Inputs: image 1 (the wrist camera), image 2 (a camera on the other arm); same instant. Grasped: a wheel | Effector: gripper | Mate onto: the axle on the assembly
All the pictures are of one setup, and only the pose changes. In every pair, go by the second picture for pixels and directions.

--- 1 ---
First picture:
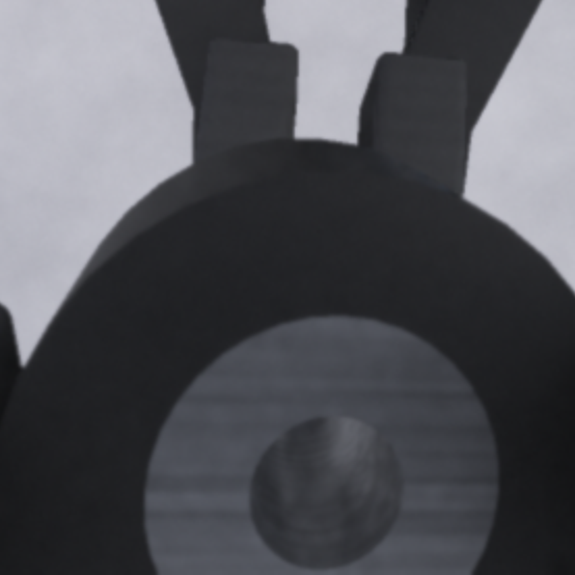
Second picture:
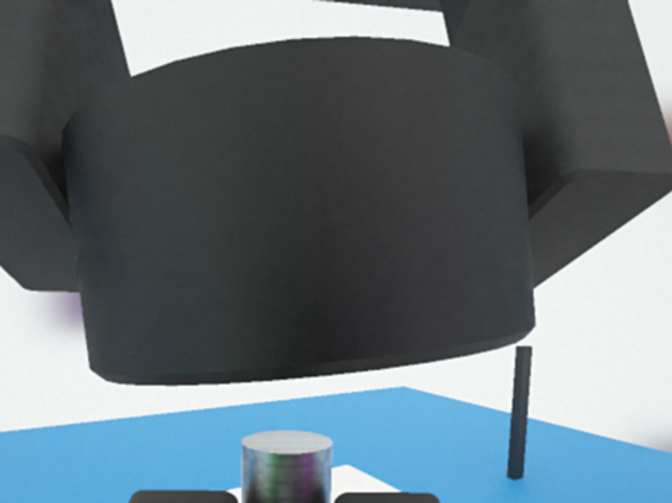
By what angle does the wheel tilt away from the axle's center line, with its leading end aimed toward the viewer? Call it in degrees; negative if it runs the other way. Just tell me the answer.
-1
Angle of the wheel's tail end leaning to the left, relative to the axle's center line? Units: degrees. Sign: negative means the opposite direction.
7
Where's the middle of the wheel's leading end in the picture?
[311, 349]
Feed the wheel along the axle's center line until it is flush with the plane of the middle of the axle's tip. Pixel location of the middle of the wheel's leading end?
[309, 447]

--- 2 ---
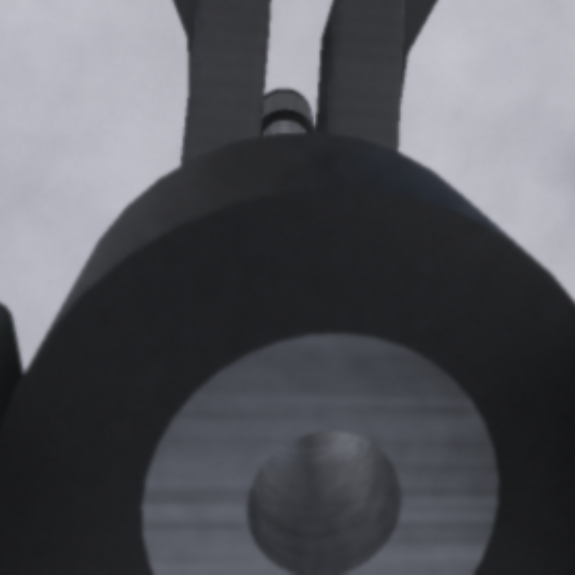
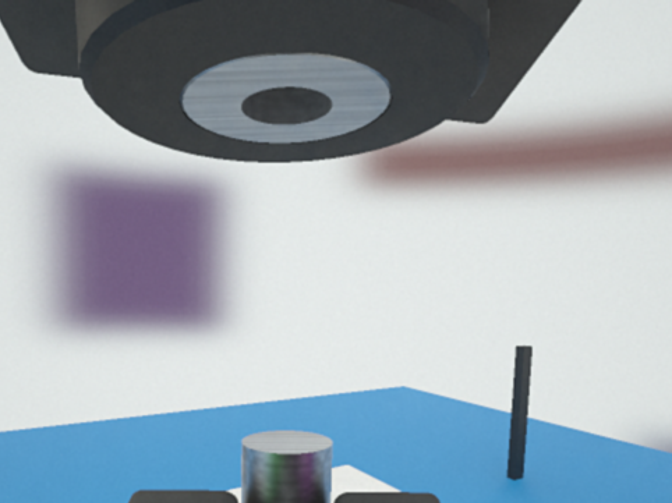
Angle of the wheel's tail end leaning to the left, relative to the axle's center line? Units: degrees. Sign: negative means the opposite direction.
3
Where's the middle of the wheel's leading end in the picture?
[286, 107]
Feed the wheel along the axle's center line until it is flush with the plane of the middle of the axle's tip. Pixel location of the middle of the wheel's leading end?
[281, 435]
